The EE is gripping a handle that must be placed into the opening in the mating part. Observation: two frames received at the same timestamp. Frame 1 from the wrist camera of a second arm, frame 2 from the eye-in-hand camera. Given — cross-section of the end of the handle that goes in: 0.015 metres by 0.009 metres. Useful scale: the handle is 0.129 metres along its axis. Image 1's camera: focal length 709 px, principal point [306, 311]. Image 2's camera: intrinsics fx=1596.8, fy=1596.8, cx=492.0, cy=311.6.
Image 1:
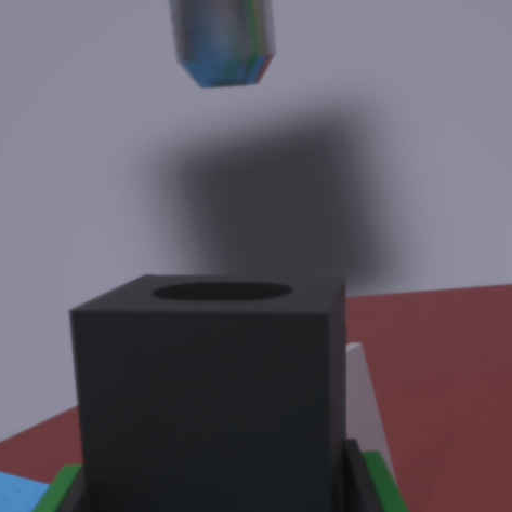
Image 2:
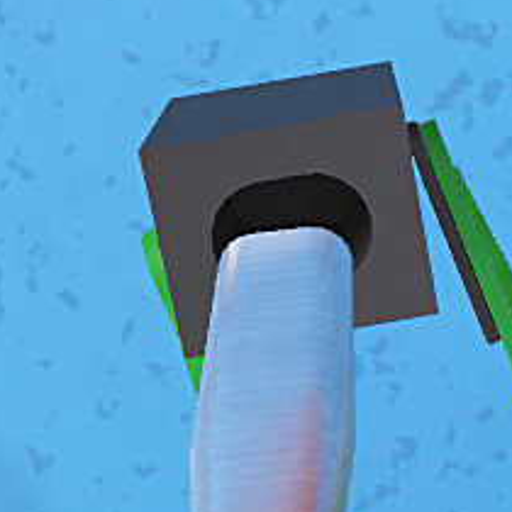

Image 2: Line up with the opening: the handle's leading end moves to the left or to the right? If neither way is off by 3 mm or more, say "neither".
neither
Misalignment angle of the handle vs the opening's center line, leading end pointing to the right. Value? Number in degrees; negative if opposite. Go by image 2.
0.4
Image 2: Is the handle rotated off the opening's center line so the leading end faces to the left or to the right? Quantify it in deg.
Right, 0.4 deg
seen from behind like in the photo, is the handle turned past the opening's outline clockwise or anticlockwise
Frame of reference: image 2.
clockwise
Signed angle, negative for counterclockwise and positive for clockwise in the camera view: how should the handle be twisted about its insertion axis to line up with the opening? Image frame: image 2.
-2.7°
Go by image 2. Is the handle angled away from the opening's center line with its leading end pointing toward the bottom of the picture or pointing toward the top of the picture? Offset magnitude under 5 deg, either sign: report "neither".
Up
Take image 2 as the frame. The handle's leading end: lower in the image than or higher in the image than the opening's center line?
Higher
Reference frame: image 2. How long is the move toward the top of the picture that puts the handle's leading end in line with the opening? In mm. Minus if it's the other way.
-5
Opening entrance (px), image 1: [222, 290]
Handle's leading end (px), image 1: [229, 85]
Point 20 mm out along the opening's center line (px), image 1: [216, 155]
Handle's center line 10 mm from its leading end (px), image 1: [221, 12]
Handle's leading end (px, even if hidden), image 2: [286, 251]
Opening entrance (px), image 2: [292, 234]
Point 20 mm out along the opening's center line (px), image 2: [288, 273]
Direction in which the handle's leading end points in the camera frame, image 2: [-0.09, -0.45, 0.89]
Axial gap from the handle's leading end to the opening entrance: 30 mm
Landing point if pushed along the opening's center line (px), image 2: [292, 196]
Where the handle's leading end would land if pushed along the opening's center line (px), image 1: [237, 284]
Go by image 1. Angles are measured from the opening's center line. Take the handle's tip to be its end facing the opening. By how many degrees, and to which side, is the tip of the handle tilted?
4.4° to the right
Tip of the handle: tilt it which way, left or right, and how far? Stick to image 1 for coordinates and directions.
4.4° to the left
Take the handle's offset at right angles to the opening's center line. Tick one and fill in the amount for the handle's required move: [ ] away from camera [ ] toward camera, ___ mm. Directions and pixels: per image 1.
Toward camera, 5 mm
